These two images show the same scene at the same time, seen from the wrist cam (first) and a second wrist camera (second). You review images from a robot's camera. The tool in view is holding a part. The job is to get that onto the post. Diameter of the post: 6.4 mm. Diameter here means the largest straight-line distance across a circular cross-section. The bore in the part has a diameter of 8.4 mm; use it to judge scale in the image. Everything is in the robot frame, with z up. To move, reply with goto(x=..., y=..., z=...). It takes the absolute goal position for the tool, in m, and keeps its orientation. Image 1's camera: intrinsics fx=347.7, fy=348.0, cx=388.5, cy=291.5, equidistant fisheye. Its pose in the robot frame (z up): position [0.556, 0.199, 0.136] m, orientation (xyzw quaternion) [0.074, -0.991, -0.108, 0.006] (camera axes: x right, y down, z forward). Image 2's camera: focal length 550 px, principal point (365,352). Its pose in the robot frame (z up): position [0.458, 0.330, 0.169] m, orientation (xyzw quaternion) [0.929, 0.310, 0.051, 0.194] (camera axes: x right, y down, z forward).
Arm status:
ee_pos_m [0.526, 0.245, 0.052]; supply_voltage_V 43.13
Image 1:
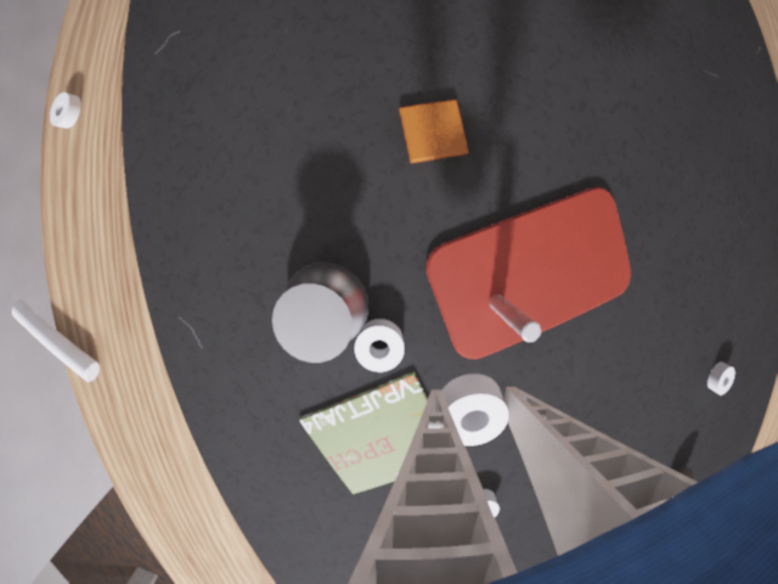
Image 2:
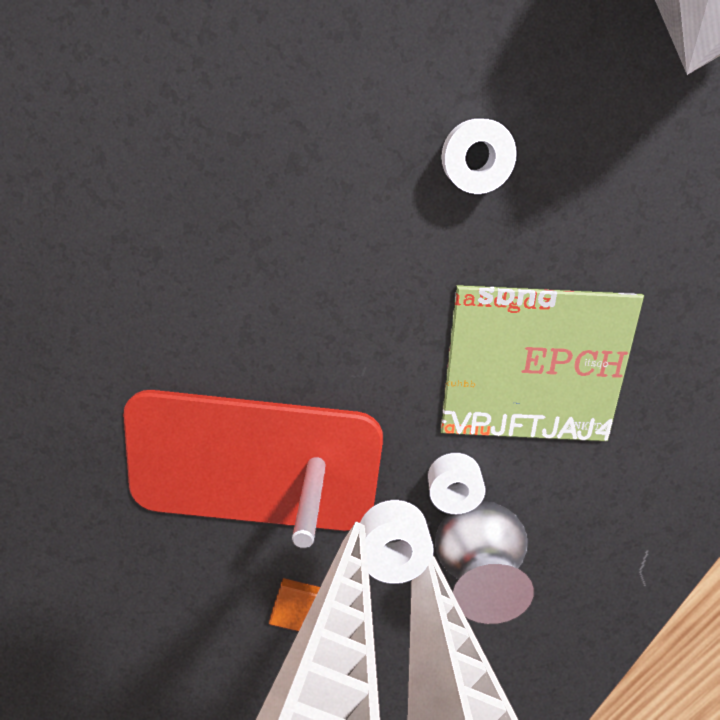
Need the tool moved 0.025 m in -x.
goto(x=0.501, y=0.245, z=0.052)
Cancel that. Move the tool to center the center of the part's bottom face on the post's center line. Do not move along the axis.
goto(x=0.510, y=0.223, z=0.052)
